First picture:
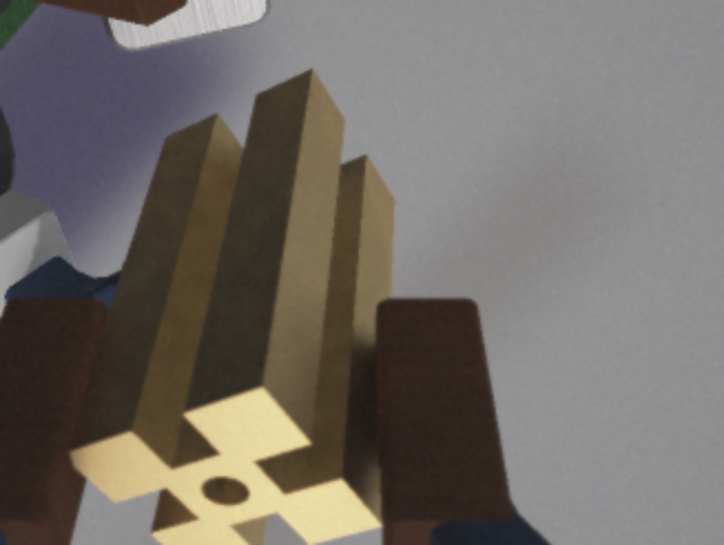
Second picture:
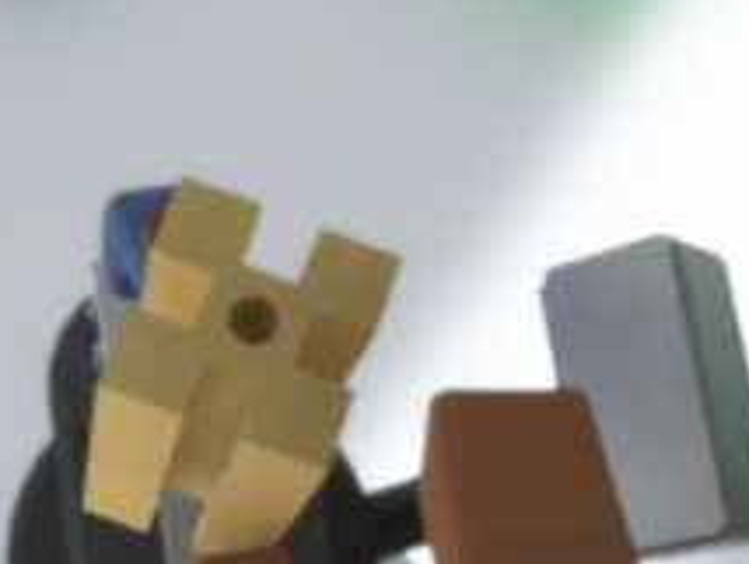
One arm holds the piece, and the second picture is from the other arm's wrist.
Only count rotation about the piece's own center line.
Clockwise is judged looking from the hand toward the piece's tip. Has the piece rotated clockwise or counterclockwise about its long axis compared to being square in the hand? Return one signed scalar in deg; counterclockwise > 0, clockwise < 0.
29.0
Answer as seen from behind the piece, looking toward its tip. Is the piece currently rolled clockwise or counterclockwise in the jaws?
Counterclockwise
